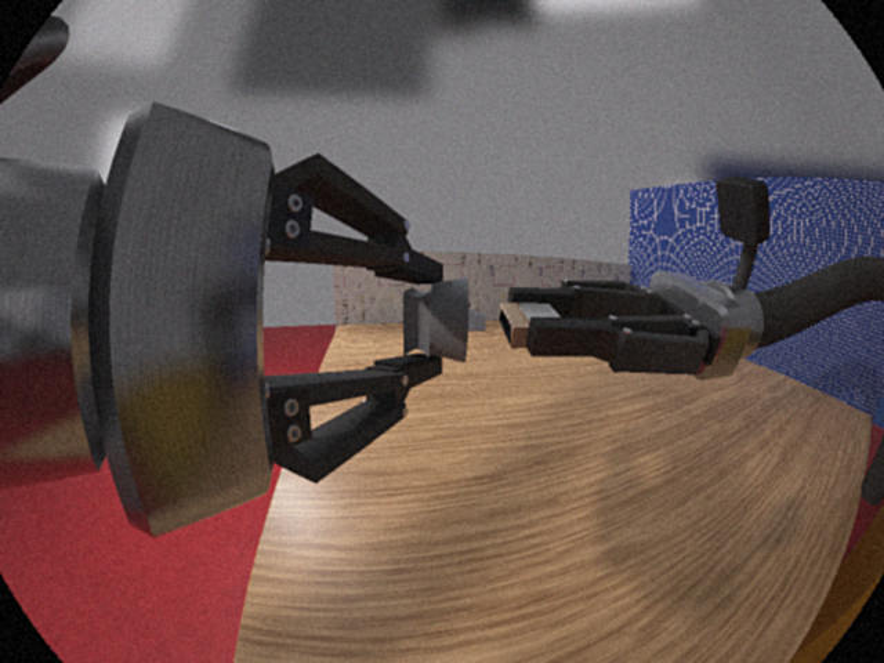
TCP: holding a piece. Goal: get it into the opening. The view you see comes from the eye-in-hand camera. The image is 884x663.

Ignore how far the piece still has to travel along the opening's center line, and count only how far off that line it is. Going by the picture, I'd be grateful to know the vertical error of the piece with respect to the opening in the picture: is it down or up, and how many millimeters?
Up, 2 mm
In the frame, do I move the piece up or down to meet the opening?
down
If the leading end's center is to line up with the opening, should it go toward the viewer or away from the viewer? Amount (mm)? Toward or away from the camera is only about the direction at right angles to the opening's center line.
Unclear from this view: somewhere between 16 mm toward and 2 mm toward. A closer look or another angle would help.
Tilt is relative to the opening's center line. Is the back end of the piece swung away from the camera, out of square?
Yes
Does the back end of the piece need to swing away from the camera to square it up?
No
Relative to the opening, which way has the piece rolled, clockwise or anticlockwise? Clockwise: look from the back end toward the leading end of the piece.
anticlockwise
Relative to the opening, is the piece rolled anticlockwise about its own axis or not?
yes
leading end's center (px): [482, 320]
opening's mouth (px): [505, 324]
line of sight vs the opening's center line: 76 deg
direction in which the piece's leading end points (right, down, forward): [1.00, 0.03, -0.01]
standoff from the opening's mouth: 12 mm
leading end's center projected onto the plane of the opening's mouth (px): [503, 320]
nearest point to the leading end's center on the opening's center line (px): [484, 324]
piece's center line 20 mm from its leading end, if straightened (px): [448, 320]
